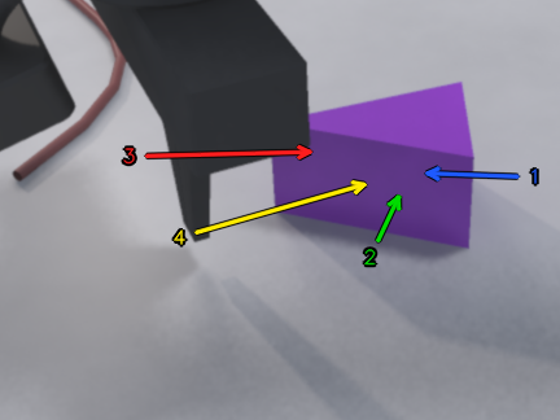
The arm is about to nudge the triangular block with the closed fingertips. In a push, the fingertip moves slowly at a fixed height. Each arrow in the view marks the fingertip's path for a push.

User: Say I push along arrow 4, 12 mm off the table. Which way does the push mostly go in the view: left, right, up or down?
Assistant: right

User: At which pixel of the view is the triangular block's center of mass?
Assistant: (401, 165)

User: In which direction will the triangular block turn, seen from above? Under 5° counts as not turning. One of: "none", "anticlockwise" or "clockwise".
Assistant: clockwise
